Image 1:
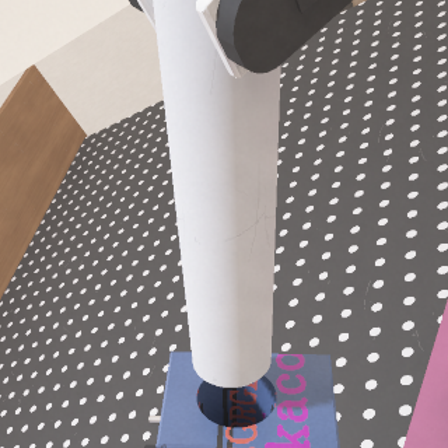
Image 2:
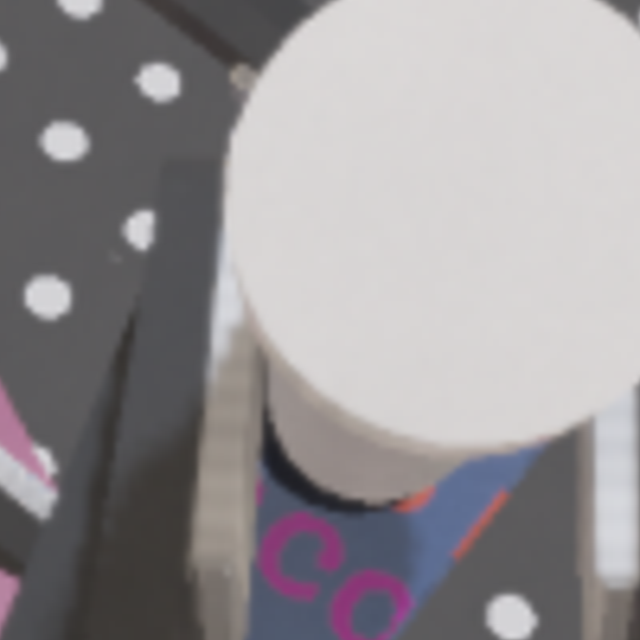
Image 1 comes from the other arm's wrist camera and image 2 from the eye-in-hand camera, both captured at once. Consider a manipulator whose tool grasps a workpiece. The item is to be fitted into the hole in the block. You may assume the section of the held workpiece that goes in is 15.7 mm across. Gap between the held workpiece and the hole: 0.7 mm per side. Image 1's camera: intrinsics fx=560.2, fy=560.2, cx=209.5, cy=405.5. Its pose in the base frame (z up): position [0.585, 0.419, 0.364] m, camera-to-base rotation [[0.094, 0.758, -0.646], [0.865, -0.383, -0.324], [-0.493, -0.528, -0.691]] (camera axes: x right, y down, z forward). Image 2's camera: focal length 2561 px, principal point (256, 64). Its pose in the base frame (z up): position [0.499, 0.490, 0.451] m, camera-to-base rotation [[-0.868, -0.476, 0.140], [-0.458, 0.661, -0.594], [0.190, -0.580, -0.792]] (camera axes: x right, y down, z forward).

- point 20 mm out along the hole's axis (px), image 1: (236, 324)
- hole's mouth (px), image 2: (353, 403)
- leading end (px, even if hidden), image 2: (375, 395)
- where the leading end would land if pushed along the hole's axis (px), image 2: (374, 404)
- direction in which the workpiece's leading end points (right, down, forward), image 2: [0.01, 0.21, 0.98]
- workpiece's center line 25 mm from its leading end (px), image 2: (390, 363)
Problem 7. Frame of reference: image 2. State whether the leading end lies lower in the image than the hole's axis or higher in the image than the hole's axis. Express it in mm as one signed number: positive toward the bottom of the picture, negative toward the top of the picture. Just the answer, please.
0
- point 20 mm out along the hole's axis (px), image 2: (351, 380)
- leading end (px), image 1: (231, 362)
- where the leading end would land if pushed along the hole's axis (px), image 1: (232, 391)
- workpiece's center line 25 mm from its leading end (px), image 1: (227, 255)
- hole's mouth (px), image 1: (236, 396)
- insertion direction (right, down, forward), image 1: [0.04, 0.65, 0.76]
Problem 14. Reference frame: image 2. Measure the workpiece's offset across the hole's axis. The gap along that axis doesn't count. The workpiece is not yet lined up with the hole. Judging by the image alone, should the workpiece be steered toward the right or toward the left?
Toward the left
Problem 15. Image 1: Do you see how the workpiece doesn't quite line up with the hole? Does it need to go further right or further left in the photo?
It needs to go further right.
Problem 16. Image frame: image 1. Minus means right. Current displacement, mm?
1 mm
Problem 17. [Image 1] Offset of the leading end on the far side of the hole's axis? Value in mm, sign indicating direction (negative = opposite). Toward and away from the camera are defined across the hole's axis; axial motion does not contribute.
1
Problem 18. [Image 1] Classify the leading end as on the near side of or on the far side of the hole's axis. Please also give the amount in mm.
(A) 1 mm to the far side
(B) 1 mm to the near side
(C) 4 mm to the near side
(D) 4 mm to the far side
A
